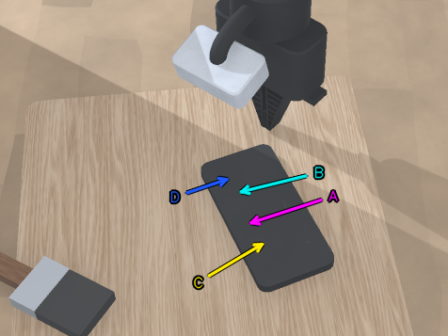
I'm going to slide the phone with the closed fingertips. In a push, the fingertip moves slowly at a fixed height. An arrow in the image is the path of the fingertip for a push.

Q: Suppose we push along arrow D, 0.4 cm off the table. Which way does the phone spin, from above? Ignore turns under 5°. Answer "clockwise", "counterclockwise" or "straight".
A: clockwise
